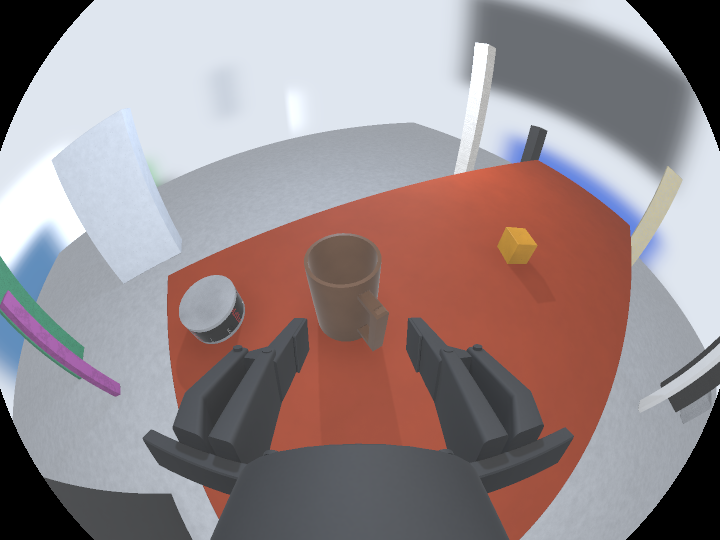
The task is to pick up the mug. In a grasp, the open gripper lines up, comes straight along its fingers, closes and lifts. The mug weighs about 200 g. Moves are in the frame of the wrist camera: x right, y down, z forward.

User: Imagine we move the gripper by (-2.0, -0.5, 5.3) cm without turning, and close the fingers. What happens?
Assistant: A finger hits the mug on the way in.

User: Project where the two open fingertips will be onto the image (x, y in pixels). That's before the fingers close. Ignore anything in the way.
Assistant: (299, 312) and (373, 312)
